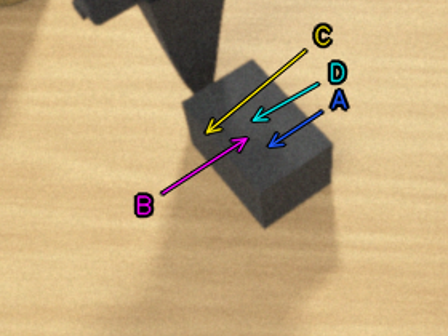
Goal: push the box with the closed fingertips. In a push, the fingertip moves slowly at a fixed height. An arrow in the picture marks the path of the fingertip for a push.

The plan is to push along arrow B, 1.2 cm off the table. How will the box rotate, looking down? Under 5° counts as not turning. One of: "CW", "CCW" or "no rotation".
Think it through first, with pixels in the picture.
The push goes from (162, 193) to (246, 138).
In the picture, it goes mostly right.
The center of mass is at (258, 143). Projected to the push's height, it's at (259, 152).
The push's line passes above the center of mass.
Pushing right, above the center of mass, turns it clockwise.
Answer: CW
